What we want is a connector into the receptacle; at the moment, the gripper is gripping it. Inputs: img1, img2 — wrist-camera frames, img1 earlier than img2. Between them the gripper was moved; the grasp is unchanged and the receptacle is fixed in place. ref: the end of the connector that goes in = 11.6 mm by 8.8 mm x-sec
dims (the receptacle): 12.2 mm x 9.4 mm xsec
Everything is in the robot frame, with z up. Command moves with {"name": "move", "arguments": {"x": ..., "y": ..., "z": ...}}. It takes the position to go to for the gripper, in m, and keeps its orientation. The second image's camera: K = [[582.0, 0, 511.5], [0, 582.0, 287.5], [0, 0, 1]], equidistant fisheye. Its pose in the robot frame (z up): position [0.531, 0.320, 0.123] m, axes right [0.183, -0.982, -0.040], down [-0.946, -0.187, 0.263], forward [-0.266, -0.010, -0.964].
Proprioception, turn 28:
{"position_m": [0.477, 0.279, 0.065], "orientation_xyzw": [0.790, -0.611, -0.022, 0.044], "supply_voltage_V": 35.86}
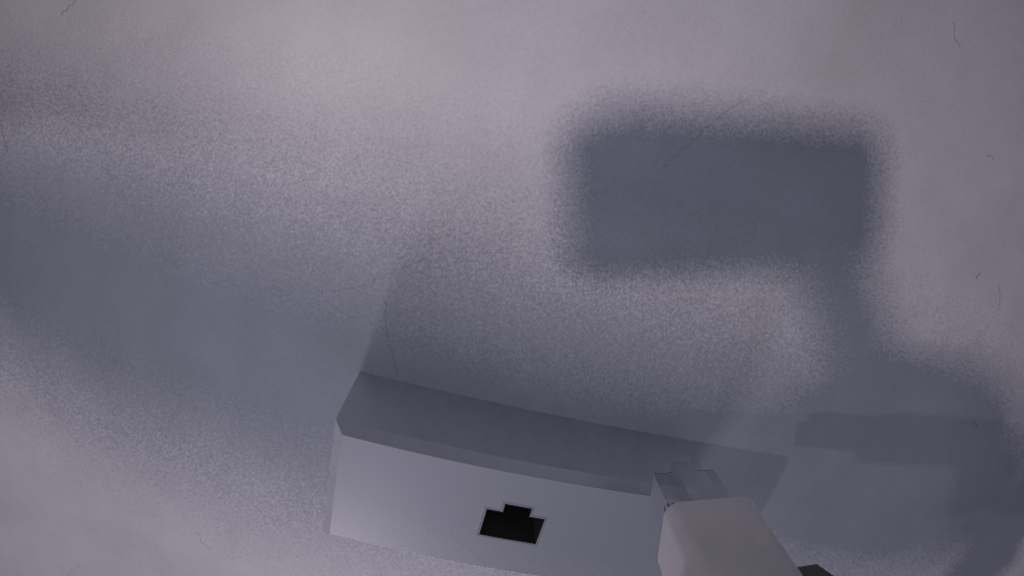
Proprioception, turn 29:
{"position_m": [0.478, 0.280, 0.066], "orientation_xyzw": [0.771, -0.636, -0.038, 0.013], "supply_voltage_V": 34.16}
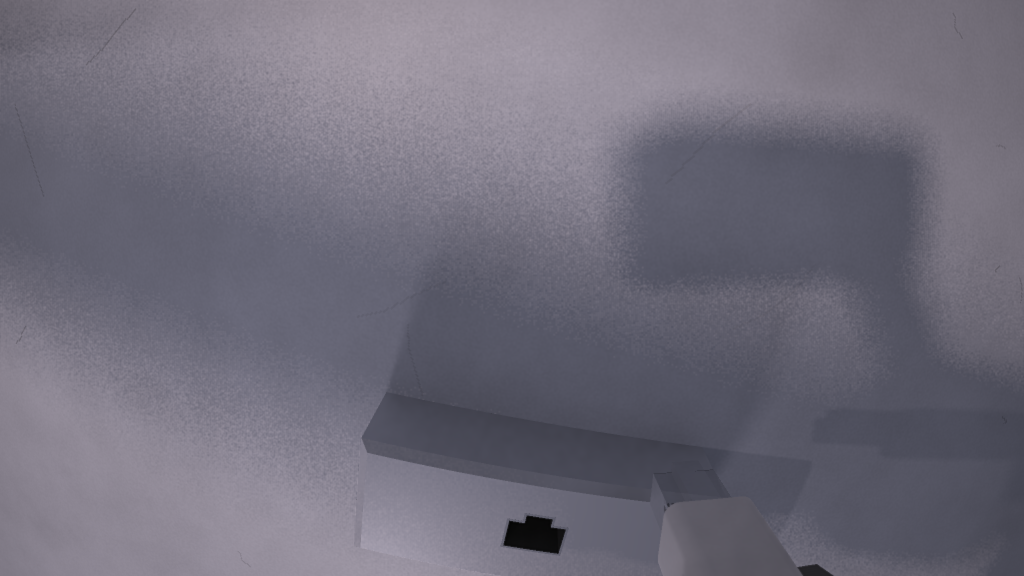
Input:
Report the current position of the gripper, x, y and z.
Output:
[0.478, 0.280, 0.066]

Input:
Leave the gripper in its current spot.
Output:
{"name": "move", "arguments": {"x": 0.478, "y": 0.280, "z": 0.066}}

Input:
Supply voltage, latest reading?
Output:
34.16 V
